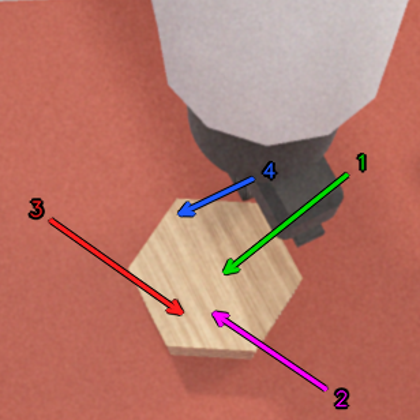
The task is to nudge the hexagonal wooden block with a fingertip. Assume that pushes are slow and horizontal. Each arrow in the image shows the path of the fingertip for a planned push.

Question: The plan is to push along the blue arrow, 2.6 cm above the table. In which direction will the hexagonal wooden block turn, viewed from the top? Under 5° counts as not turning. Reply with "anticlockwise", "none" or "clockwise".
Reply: anticlockwise

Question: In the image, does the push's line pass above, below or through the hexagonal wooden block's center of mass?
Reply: Above it

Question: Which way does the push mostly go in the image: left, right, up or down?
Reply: left
